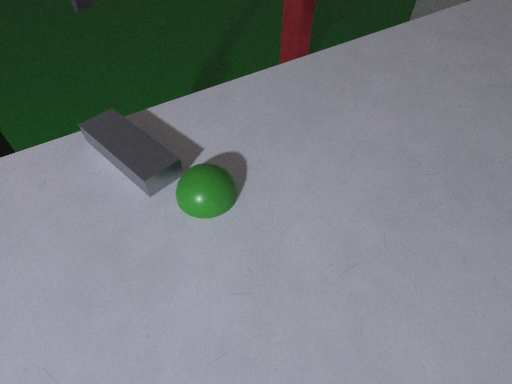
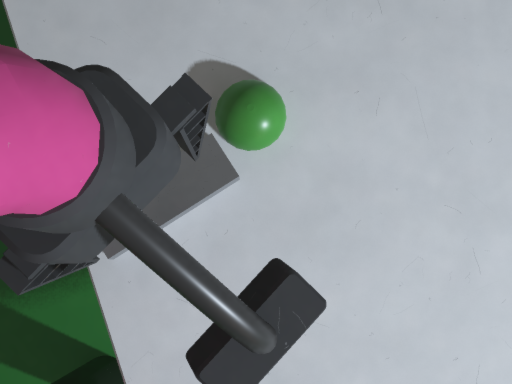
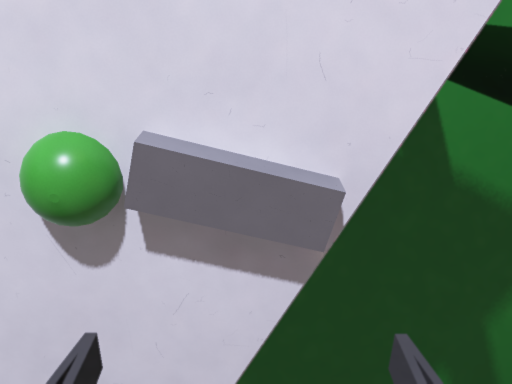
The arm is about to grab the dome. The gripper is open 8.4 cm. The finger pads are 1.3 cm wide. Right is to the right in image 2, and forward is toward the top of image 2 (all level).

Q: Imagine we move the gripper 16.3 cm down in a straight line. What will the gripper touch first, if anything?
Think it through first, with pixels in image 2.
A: Path of the gripper's tip: (140, 202) to (172, 219)
Height above the table: 16.6 cm to 0.3 cm
After 14.4 cm, a finger hits the steel bar at (213, 184).
Answer: The steel bar
